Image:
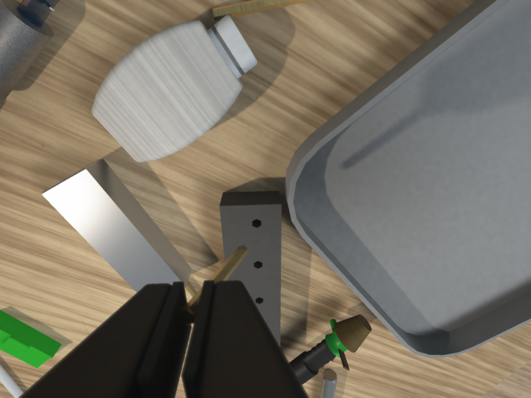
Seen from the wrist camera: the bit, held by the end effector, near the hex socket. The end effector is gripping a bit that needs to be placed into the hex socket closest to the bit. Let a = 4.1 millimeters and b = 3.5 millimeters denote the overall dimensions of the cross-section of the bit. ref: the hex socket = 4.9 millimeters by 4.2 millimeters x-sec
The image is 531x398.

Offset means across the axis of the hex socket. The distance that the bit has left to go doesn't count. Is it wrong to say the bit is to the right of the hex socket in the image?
Yes
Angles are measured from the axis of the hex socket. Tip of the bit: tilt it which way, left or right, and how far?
14.0° to the left
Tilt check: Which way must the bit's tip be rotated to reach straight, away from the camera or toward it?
The tip must be rotated 15.5° toward the camera.
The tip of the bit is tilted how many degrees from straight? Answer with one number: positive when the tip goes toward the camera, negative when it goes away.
-15.5°
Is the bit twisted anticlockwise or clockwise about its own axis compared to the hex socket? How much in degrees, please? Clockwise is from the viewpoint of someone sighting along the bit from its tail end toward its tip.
Can't tell exactly from this view: somewhere between 20.0 deg clockwise and 11.0 deg anticlockwise. I'd look again from closer, or from another side.
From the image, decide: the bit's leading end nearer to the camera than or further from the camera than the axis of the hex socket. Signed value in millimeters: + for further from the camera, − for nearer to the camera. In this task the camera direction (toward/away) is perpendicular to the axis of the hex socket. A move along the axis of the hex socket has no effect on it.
-3.3
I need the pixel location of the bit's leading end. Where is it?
(243, 249)
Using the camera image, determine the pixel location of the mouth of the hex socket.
(256, 223)
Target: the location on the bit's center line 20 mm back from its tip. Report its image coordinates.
(224, 272)
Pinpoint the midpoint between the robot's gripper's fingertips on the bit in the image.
(197, 304)
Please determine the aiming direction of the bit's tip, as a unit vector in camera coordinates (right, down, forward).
[0.19, -0.15, 0.97]
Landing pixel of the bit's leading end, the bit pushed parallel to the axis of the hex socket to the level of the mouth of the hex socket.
(244, 217)
